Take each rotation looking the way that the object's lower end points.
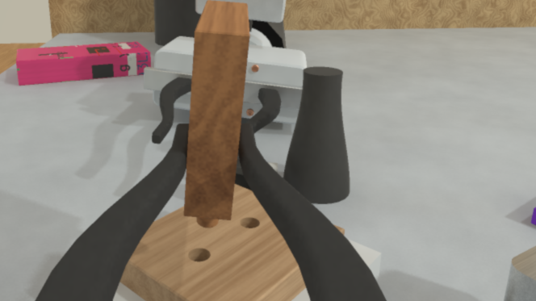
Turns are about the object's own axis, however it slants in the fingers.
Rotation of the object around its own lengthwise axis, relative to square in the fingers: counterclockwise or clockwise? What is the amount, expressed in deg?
2.6° clockwise
